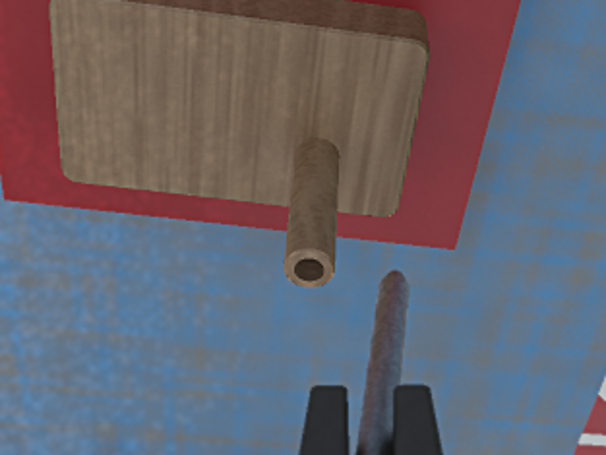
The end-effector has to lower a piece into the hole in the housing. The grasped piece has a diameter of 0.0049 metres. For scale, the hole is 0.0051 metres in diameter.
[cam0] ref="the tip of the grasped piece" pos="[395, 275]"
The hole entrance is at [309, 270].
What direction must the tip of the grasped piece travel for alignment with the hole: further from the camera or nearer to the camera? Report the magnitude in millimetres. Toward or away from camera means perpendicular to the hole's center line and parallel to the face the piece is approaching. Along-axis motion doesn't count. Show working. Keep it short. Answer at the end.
Leading end at [395, 275], hole at [309, 270]
Gap along the axis ≈ 7.4 mm
Pushed straight in, it lands at [394, 246]
Its miss has a component of 25.3 px nearer to the camera
Scale that way ≈ 4.63 px/mm
Offset = 25.3 / 4.63 = 5.5 mm
Final answer: 5.5 mm further
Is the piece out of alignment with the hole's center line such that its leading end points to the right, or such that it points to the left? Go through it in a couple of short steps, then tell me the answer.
Leading end at [395, 275]
30 mm back along its center line: [378, 421]
If it were straight, that would be at [401, 424]
The difference has a component of 22.9 px to the left
At about 7.53 px/mm, that's 22.9 / 7.53 = 3.0 mm
Its back end leans asin(3.0 / 30) = 6° that way, so its leading end points to the right
Final answer: right
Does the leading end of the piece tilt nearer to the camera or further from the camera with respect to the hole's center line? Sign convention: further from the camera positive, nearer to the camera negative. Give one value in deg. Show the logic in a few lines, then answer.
If it were straight, the piece would be seen about 41° from end-on
It's seen about 40° from end-on
Its back end leans 41 - 40 = 1° nearer to the camera, so its leading end points further from the camera
Final answer: 1
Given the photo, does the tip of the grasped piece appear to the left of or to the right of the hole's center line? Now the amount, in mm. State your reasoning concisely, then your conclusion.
Leading end at [395, 275], hole at [309, 270]
Gap along the axis ≈ 7.4 mm
Pushed straight in, it lands at [394, 246]
Its miss has a component of 84.8 px to the right
Scale that way ≈ 6.05 px/mm
Offset = 84.8 / 6.05 = 14.0 mm
Final answer: 14.0 mm right
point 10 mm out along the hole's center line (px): [306, 311]
